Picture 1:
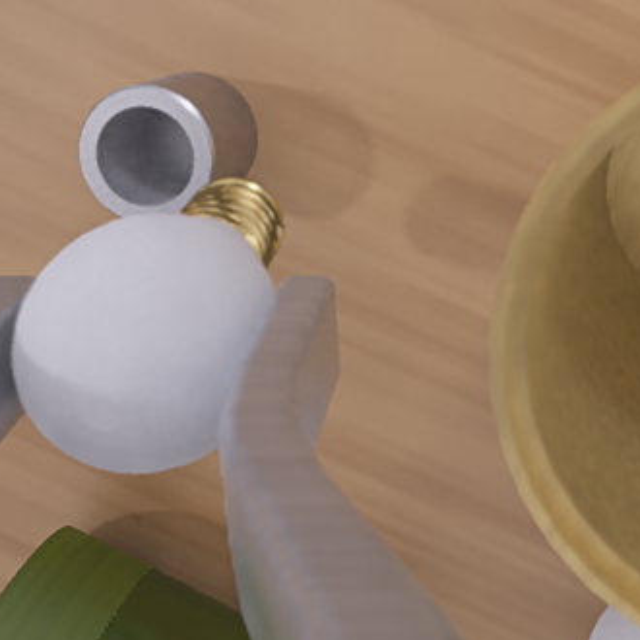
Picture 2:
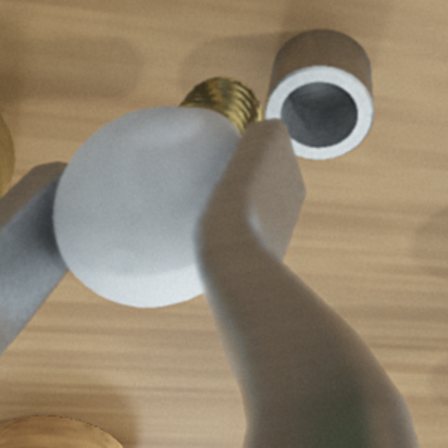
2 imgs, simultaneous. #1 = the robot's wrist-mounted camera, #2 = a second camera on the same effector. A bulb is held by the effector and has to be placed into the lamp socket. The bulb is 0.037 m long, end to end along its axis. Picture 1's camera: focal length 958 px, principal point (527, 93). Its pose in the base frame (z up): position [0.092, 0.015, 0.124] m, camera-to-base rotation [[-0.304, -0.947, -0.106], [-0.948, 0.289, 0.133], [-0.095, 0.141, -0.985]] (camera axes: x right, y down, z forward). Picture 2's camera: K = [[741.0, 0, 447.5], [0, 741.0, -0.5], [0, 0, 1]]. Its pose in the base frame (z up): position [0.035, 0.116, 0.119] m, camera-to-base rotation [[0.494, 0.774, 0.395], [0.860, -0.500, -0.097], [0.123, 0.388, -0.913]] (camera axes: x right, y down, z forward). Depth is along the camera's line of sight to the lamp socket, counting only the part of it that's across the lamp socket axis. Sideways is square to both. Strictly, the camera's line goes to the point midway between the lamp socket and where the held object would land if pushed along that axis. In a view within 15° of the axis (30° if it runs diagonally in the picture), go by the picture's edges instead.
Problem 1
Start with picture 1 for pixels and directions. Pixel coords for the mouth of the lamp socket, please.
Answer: (144, 156)
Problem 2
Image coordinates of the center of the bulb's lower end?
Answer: (236, 223)
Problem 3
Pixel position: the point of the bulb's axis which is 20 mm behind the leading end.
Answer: (176, 306)
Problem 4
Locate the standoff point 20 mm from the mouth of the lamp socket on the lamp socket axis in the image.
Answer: (48, 197)
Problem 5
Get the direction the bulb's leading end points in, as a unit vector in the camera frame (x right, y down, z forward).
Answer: [0.00, -0.28, 0.96]
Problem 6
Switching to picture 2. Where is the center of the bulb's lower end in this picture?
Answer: (225, 110)
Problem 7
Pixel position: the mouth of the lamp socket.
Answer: (319, 115)
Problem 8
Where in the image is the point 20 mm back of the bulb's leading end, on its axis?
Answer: (179, 177)
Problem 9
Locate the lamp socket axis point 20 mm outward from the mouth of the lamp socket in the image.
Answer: (314, 192)
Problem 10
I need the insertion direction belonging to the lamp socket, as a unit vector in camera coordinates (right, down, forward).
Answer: [-0.12, -0.39, 0.91]
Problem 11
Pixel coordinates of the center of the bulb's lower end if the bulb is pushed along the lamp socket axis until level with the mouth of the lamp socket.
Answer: (228, 98)
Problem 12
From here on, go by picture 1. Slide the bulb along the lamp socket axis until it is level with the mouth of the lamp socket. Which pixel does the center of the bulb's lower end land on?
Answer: (248, 214)
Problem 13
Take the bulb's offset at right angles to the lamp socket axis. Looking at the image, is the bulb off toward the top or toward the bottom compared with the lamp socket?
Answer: It's off toward the bottom of the image.
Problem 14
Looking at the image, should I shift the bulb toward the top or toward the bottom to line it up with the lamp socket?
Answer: Shift it toward the top of the image.
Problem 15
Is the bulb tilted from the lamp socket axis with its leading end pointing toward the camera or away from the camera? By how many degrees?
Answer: 1 degree away
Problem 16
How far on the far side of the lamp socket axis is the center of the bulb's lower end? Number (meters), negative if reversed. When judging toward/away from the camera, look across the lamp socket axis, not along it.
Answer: -0.0079
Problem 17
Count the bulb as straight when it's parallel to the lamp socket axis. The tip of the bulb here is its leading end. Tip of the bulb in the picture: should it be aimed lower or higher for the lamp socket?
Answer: lower
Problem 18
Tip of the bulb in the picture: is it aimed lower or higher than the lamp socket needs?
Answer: higher
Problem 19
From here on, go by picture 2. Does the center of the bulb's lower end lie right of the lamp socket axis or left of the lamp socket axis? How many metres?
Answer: 0.0145 m left
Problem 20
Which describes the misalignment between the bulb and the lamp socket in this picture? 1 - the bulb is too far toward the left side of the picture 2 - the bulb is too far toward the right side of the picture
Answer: 1
